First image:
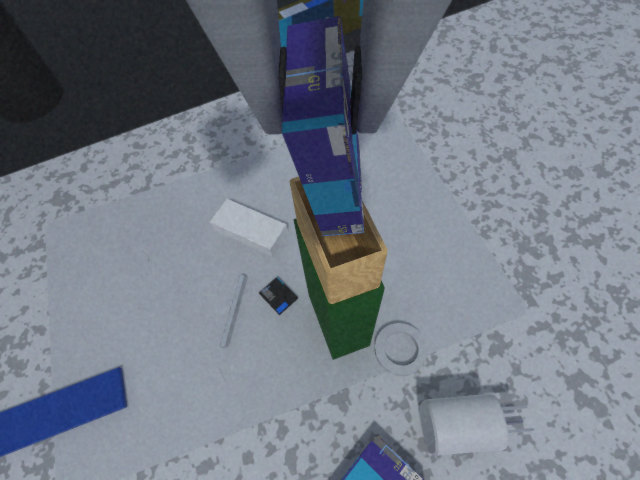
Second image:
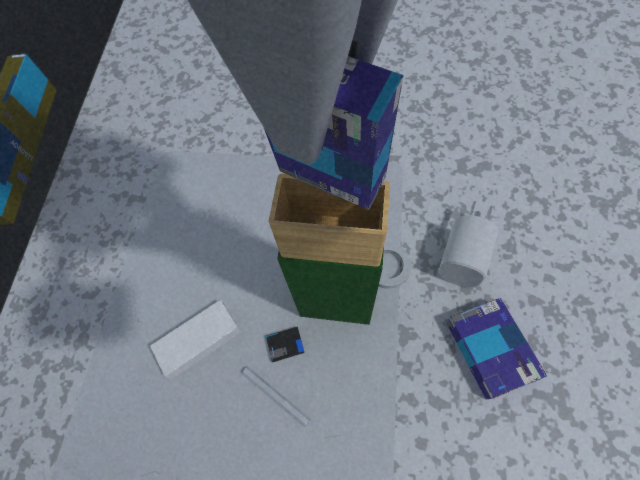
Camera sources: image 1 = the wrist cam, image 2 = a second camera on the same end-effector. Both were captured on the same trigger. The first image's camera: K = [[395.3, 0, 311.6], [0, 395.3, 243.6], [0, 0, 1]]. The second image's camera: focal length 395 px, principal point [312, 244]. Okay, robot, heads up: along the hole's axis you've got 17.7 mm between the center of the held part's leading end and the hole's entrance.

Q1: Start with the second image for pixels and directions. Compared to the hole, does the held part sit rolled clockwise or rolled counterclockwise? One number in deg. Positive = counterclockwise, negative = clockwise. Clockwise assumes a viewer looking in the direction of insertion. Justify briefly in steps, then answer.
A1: Across its leading end, its midline runs from [289, 156] to [376, 193]
Matched to the hole, that would run from [284, 171] to [380, 177]
So it's rolled about 20° clockwise
Final answer: -20
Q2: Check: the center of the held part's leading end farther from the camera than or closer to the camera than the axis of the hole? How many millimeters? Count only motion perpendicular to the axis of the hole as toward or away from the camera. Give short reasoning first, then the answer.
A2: The second image: leading end at [332, 174], hole at [329, 202]
The first image: leading end at [342, 190], hole at [335, 214]
Let g be the gap along the axis, d the offset away from the second image's camera, and s the offset to the right in the second image
s ≈ 1.6 mm
In the second image it looks 11.1 mm out along the axis: 0.52 g + 0.86 d - 0.01 s = 11.1
In the first image it looks 2.7 mm across the axis (right is positive): 0.87 d + 0.49 s = 2.7
Solving: g = 17.7 mm, d = 2.2 mm
Final answer: Farther, 2.2 mm
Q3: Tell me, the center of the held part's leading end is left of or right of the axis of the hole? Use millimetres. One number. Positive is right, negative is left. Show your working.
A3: Leading end at [332, 174], hole at [329, 202]
Gap along the axis ≈ 17.7 mm
Pushed straight in, it lands at [333, 197]
Its miss has a component of 3.6 px right
Scale that way ≈ 2.28 px/mm
Offset = 3.6 / 2.28 = 1.6 mm
Final answer: 1.6
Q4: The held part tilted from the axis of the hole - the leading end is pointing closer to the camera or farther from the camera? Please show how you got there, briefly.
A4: Leading end at [332, 174]
30 mm back along its center line: [327, 132]
If it were straight, that would be at [329, 121]
The difference has a component of 9.9 px closer to the camera
At about 2.36 px/mm, that's 9.9 / 2.36 = 4.2 mm
Its top leans asin(4.2 / 30) = 8° that way, so its leading end points farther from the camera
Final answer: Farther
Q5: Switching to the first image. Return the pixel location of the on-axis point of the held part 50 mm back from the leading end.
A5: [318, 92]
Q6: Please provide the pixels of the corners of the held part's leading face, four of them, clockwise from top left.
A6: [323, 152], [358, 148], [363, 232], [324, 235]
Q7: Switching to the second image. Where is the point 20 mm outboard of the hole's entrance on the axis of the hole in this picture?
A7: [328, 176]
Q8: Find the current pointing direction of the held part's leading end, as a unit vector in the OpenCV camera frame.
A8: [0.10, 0.29, 0.95]
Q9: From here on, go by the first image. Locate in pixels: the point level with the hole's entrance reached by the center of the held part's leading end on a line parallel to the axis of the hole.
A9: [342, 214]
